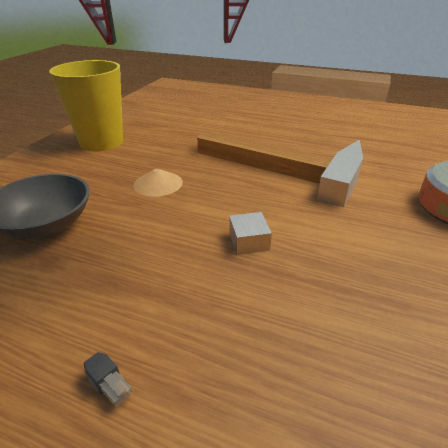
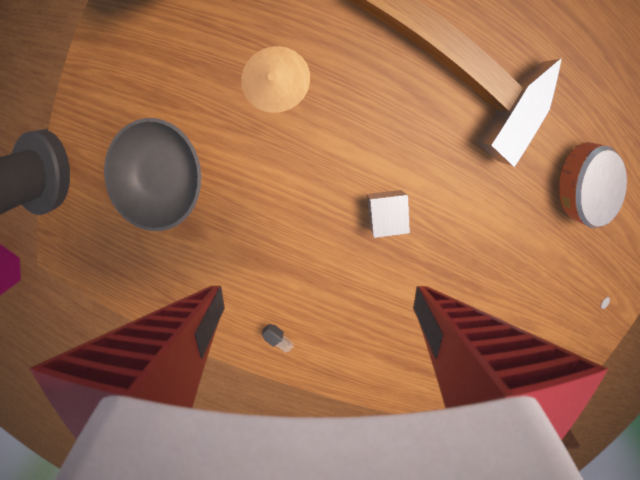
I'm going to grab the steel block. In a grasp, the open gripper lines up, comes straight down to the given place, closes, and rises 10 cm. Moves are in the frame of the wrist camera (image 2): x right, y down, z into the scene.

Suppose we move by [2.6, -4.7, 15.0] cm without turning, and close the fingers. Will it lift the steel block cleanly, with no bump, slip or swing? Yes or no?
No

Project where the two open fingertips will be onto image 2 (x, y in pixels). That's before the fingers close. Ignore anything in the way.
[308, 209] and [392, 209]
